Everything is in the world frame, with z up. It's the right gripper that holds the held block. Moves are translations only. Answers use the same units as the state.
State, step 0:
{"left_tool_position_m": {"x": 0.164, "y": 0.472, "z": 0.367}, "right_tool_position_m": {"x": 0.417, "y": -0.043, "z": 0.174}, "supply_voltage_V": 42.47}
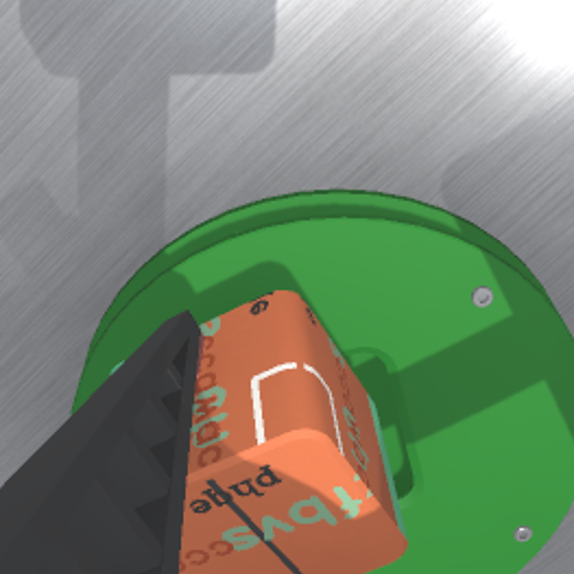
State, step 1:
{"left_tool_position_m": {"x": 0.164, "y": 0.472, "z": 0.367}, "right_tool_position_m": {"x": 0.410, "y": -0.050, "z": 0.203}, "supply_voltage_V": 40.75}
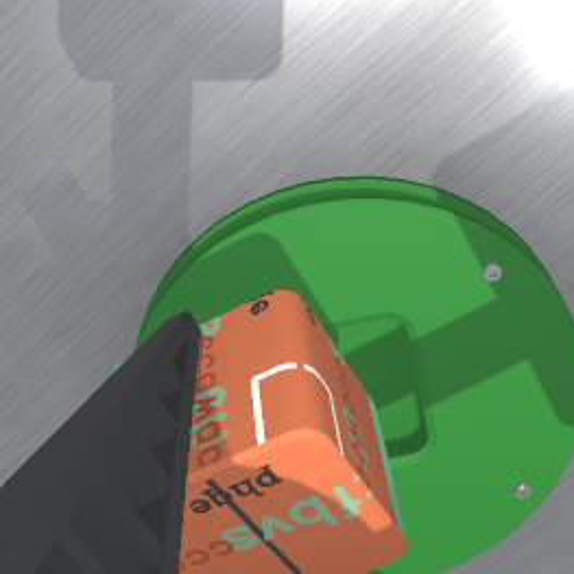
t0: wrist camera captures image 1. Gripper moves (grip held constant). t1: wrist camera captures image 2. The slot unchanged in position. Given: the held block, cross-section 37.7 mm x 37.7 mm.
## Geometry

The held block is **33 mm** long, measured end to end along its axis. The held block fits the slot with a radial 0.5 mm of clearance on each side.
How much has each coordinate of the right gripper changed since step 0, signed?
{"x": -0.007, "y": -0.007, "z": 0.029}
